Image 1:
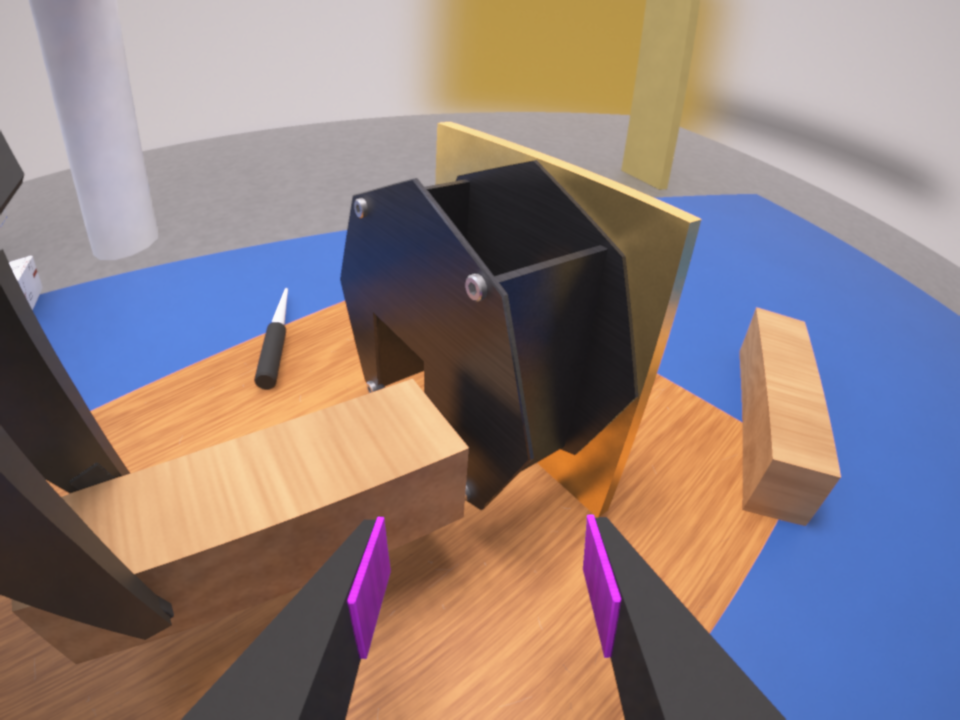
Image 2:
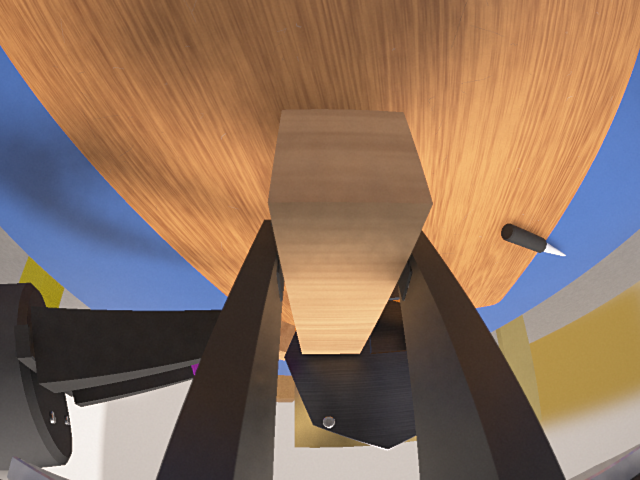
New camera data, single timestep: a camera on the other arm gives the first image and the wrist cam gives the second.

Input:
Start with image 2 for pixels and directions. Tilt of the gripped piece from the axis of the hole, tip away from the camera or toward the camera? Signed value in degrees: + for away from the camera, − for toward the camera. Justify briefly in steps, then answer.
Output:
Tip at (330, 326)
50 mm back along its center line: (334, 294)
If it were straight, that would be at (325, 295)
The difference has a component of 2.7 px away from the camera
At about 2.03 px/mm, that's 2.7 / 2.03 = 1.3 mm
Its back end leans asin(1.3 / 50) = 1° that way, so its tip points toward the camera
Final answer: -1
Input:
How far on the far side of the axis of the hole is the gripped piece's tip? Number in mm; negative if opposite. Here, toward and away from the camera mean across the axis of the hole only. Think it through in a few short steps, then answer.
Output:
Image 2: tip at (330, 326), hole at (396, 324)
Image 1: tip at (438, 449), hole at (398, 374)
Let g be the gap along the axis, d the offset away from image 2's camera, and s the offset to the right in image 2
s ≈ -40.0 mm
In image 2 it looks -19.0 mm out along the axis: 0.33 g + 0.9 d + 0.28 s = -19.0
In image 1 it looks -3.1 mm out along the axis: 0.93 g + 0.31 d + 0.21 s = -3.1
Solving: g = 9.8 mm, d = -12.3 mm
Final answer: -12.3
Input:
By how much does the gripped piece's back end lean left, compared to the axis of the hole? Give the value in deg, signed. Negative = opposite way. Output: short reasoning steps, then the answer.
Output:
Tip at (330, 326)
50 mm back along its center line: (334, 294)
If it were straight, that would be at (325, 295)
The difference has a component of 8.0 px right
At about 2.18 px/mm, that's 8.0 / 2.18 = 3.7 mm
Its back end leans asin(3.7 / 50) = 4° that way, so its tip points left
Final answer: -4
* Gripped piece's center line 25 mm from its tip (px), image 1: (366, 477)
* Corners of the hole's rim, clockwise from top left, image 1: (374, 315), (422, 361), (422, 434), (378, 385)
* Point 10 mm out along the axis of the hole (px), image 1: (374, 383)
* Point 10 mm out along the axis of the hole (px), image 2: (399, 319)
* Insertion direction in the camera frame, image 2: [0.08, 0.54, 0.84]
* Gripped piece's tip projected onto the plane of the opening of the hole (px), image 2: (331, 331)
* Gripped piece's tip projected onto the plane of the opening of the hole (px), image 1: (462, 437)
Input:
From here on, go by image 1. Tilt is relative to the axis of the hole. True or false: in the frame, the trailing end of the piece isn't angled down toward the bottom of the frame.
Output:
True
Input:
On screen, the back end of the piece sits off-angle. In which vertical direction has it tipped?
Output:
Up
